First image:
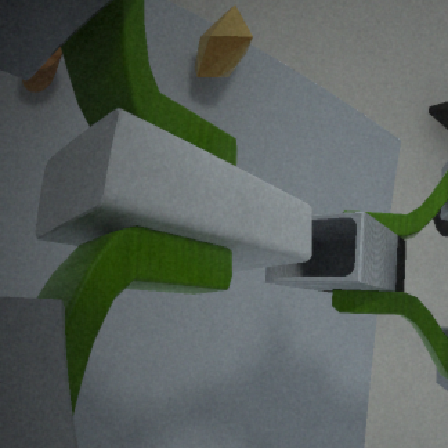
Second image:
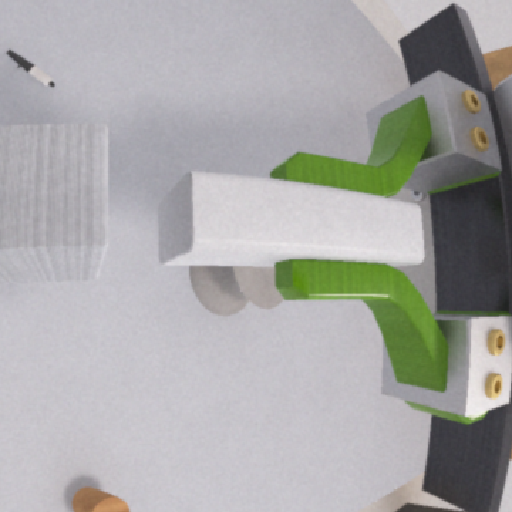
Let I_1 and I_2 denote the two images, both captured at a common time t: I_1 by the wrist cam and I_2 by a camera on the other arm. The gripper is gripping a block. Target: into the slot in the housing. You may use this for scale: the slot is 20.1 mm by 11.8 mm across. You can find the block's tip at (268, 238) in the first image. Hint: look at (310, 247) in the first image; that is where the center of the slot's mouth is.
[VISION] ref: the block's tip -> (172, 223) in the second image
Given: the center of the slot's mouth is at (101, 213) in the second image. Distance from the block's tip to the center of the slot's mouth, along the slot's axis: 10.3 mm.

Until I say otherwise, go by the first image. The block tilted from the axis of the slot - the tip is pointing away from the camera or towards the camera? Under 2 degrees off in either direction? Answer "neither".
neither
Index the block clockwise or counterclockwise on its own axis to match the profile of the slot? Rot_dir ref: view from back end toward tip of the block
clockwise
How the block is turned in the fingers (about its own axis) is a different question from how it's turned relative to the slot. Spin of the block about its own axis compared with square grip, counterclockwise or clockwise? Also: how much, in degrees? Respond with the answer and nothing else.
0 degrees
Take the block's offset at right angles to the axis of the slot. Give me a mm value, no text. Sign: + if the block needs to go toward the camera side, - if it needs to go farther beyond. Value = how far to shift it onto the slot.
3
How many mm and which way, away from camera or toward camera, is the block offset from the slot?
3 mm away from the camera.
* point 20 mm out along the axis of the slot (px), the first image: (252, 228)
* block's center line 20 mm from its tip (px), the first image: (192, 215)
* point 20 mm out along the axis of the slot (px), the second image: (243, 217)
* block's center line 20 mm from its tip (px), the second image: (293, 229)
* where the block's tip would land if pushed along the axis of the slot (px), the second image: (99, 222)
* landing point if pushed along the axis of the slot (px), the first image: (296, 247)
